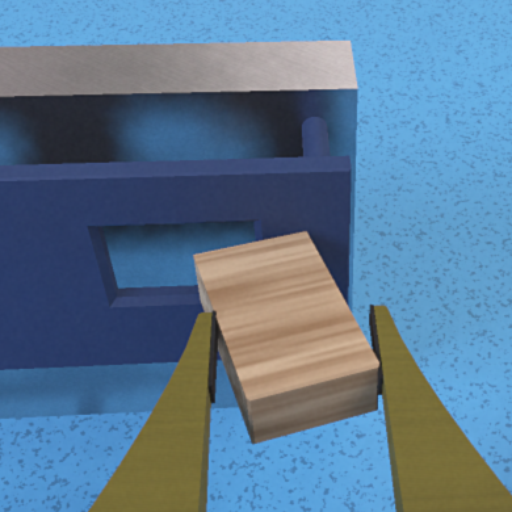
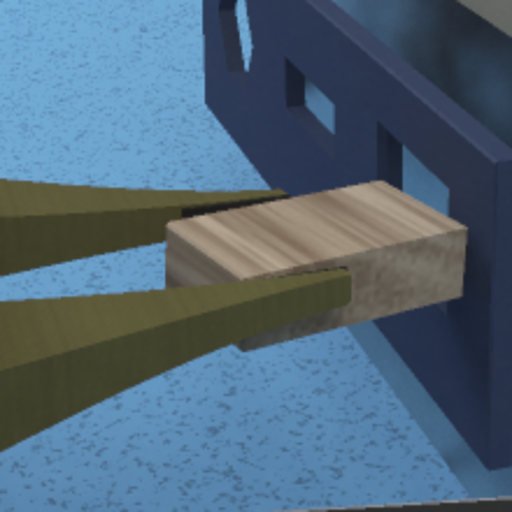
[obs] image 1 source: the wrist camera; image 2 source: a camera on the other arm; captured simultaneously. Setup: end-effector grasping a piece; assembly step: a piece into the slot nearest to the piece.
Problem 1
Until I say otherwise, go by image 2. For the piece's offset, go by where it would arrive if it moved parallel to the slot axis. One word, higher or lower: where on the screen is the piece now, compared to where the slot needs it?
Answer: lower
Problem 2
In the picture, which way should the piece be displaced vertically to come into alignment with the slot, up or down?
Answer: Up
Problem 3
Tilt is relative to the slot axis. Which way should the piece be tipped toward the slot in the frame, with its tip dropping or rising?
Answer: dropping
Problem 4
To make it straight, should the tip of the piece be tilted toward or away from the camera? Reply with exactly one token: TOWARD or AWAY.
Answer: TOWARD
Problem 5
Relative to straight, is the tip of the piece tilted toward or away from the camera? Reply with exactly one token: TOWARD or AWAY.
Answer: AWAY
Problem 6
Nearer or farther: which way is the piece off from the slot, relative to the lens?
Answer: Nearer
